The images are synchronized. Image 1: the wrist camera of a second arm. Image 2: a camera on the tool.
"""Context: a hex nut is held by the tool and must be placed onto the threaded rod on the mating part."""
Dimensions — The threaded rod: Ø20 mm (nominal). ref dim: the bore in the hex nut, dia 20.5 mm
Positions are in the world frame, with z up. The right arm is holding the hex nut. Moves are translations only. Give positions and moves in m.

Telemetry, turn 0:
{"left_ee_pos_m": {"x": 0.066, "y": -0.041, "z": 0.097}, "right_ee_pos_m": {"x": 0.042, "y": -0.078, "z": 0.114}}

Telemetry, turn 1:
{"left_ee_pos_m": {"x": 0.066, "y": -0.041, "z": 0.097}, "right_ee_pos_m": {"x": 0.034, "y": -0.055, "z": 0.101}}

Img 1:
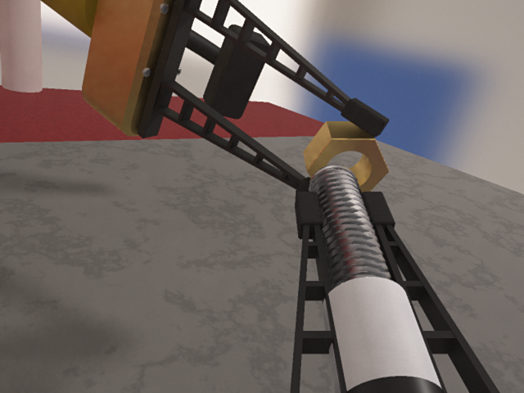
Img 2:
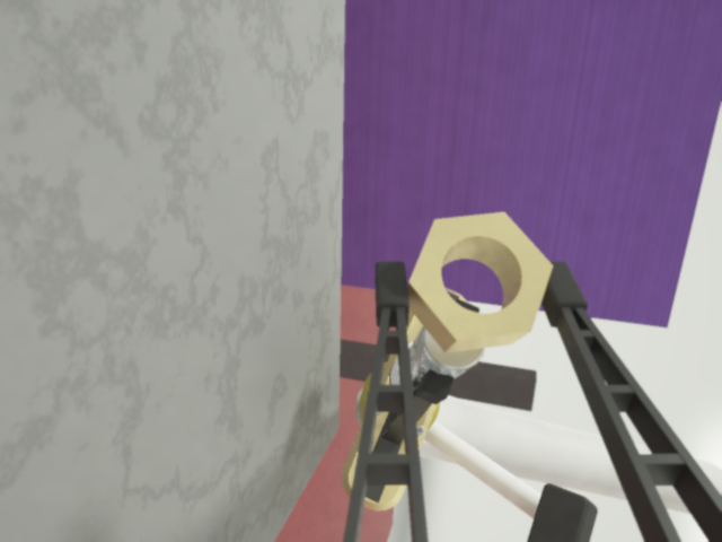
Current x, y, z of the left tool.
{"x": 0.066, "y": -0.041, "z": 0.097}
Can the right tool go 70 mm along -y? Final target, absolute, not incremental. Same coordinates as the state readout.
{"x": 0.034, "y": -0.125, "z": 0.101}
